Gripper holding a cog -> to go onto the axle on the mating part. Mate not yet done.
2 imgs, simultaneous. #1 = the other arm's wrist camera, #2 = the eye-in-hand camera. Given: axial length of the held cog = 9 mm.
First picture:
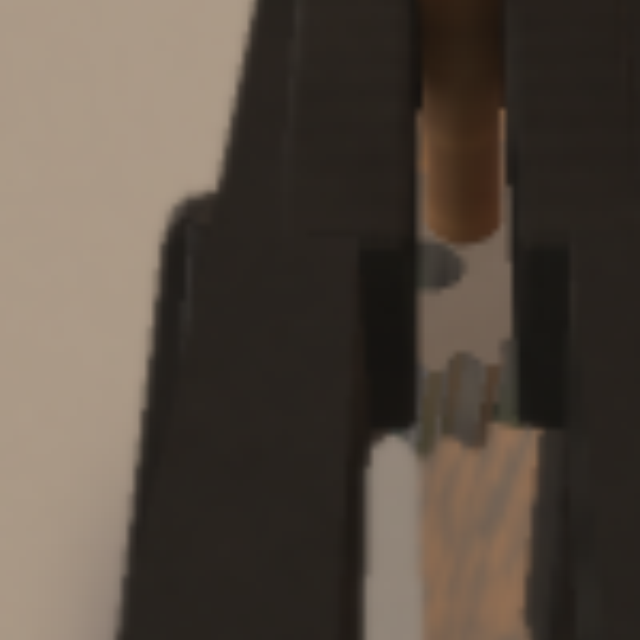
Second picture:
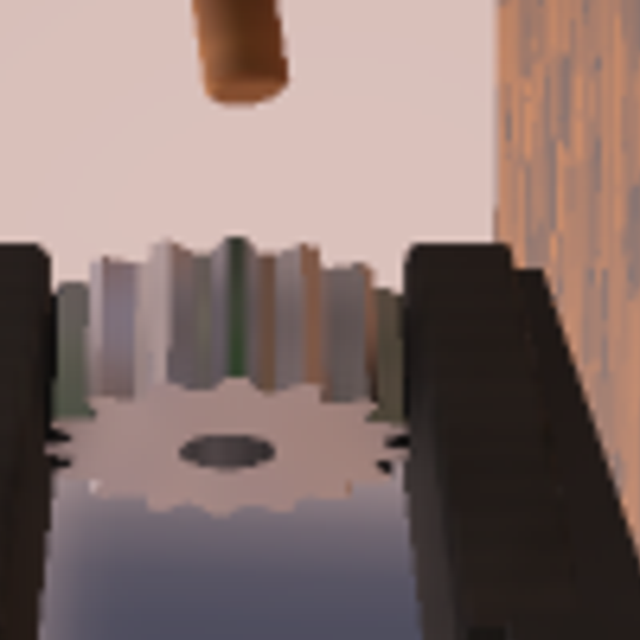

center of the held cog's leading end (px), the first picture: [426, 264]
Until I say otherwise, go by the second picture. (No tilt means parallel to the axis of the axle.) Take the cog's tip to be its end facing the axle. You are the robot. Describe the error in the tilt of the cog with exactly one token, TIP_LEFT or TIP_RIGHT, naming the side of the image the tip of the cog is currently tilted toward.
TIP_RIGHT
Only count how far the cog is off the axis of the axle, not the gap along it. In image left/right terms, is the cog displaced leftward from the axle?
Yes
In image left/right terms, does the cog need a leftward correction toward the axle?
No
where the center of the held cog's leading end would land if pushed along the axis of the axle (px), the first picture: [421, 156]
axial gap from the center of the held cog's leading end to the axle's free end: 12.2 mm
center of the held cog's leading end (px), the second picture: [227, 320]
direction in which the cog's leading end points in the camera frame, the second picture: [-0.02, -0.91, 0.40]
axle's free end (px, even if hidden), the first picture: [464, 219]
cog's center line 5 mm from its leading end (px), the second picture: [227, 396]
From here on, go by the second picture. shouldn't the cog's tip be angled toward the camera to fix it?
yes
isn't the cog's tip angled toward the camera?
no
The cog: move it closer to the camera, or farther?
Closer
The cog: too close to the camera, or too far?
Too far
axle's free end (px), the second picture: [247, 92]
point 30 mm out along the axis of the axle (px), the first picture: [468, 461]
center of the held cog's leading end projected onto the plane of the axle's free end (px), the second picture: [200, 130]
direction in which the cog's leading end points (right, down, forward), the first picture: [0.13, -0.81, -0.57]
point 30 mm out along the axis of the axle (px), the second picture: [320, 595]
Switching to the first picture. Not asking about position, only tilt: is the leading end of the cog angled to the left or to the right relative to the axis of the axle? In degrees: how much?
8° right
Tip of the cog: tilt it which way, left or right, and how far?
8° to the left
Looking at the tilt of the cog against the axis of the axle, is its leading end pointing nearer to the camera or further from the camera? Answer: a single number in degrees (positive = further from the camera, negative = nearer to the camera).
11
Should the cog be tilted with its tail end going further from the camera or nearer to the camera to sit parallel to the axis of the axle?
further
